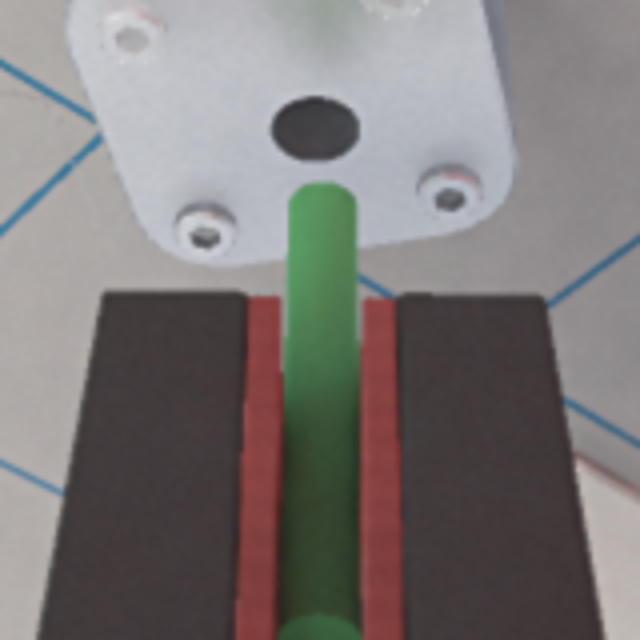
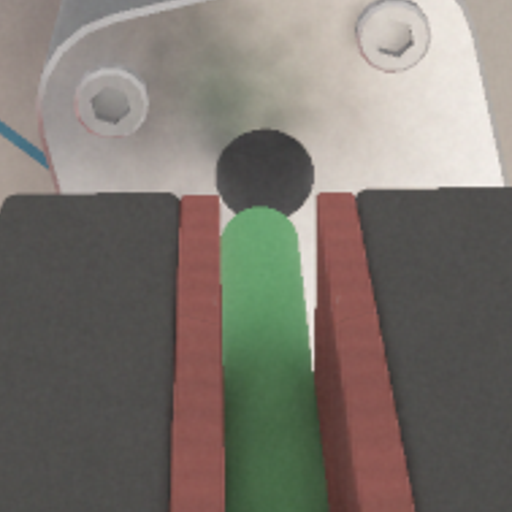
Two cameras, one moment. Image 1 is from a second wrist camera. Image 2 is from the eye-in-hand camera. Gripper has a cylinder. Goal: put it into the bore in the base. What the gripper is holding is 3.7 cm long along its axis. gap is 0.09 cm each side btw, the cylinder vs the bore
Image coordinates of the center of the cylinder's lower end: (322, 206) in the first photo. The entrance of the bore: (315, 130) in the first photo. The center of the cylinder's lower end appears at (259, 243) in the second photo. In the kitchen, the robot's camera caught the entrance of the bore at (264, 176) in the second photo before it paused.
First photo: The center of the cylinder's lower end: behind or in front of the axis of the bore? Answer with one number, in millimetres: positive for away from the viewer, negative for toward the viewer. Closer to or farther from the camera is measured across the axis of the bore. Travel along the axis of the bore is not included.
-1.0
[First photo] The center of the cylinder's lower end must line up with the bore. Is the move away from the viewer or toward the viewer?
Away
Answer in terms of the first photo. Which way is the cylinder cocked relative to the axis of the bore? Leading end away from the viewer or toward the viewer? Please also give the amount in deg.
Away, 1 deg
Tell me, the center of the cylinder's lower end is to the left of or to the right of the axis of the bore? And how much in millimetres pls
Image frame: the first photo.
Right, 0.6 mm
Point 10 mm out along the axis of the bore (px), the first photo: (314, 224)
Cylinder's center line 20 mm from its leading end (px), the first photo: (321, 420)
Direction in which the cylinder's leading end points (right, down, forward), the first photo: [0.06, -0.68, 0.73]
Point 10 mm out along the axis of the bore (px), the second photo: (269, 233)
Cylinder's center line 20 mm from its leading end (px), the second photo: (269, 393)
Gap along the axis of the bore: 9.2 mm
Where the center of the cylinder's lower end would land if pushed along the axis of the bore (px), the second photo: (256, 190)
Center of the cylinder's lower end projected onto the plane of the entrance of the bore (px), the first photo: (323, 119)
